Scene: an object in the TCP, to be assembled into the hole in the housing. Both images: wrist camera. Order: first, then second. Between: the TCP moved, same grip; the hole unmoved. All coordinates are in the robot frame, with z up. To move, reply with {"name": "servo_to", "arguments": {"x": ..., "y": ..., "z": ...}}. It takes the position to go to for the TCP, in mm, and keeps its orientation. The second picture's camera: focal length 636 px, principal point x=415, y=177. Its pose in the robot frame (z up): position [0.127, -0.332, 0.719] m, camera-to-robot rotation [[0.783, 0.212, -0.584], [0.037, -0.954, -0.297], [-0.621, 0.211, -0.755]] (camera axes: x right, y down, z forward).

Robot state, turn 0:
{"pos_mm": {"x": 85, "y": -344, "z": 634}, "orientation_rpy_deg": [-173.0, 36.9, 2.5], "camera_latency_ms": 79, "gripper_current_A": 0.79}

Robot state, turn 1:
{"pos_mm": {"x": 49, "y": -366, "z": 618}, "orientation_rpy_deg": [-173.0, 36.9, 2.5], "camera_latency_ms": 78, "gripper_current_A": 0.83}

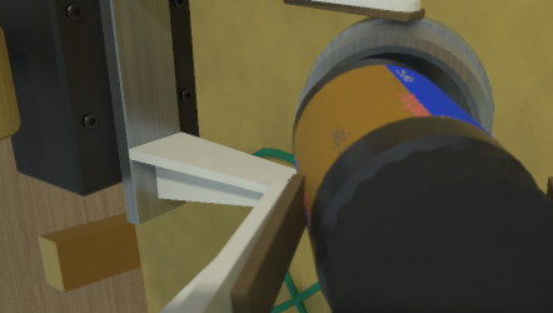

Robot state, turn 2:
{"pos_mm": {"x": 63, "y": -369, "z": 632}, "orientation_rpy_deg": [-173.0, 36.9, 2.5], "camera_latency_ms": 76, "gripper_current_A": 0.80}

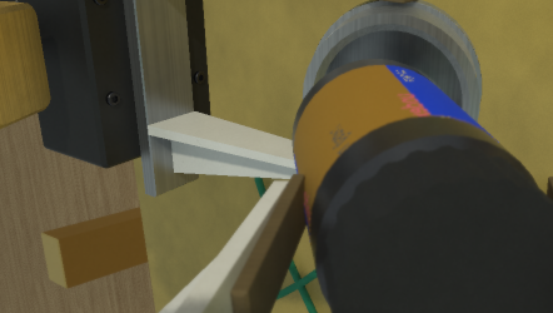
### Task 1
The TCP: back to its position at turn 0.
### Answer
{"name": "servo_to", "arguments": {"x": 85, "y": -344, "z": 634}}
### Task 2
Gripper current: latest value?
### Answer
0.80 A
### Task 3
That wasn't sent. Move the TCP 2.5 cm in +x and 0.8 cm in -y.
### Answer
{"name": "servo_to", "arguments": {"x": 88, "y": -377, "z": 632}}
